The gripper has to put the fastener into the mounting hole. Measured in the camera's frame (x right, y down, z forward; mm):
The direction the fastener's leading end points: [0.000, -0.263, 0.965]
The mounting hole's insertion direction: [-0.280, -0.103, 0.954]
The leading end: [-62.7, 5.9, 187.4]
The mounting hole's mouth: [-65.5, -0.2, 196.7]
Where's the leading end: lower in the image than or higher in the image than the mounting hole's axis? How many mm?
5.2 mm lower

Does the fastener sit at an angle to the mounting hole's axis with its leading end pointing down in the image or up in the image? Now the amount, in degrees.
9 deg up

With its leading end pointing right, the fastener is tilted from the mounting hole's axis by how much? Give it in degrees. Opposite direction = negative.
+16
